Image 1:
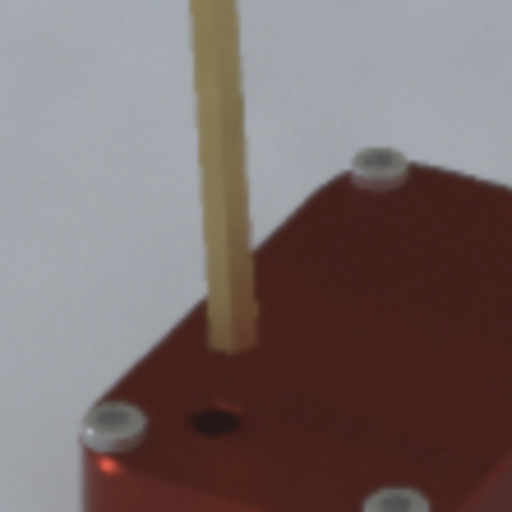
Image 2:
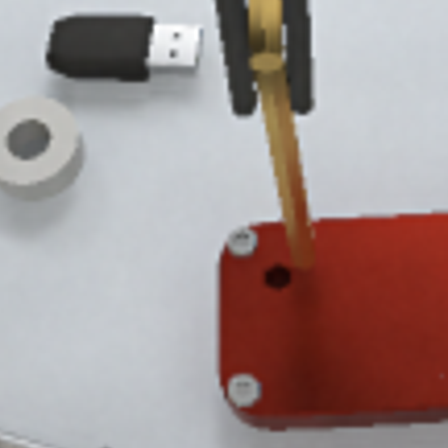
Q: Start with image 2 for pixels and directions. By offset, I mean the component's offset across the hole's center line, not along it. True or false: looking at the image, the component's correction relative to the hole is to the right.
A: False
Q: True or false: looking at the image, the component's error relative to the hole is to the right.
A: True
